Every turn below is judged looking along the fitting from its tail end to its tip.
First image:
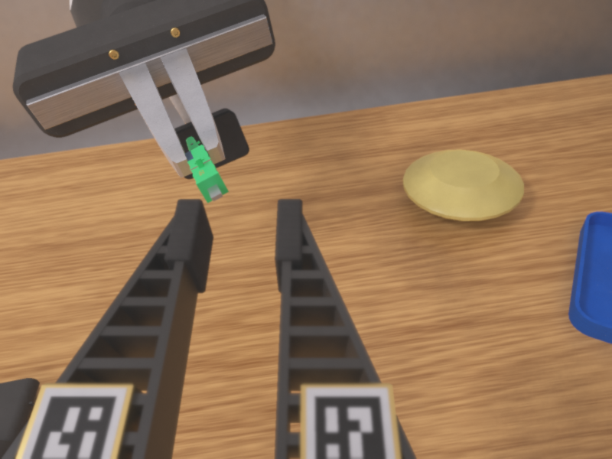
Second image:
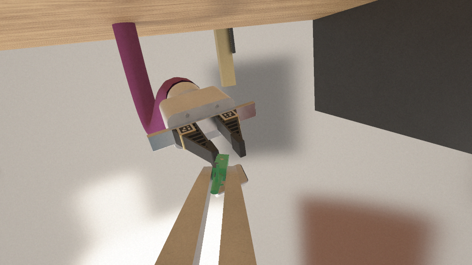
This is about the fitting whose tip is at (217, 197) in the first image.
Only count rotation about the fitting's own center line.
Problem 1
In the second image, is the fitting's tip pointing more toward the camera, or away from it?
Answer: away
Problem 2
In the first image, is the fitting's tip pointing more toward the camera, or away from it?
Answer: toward
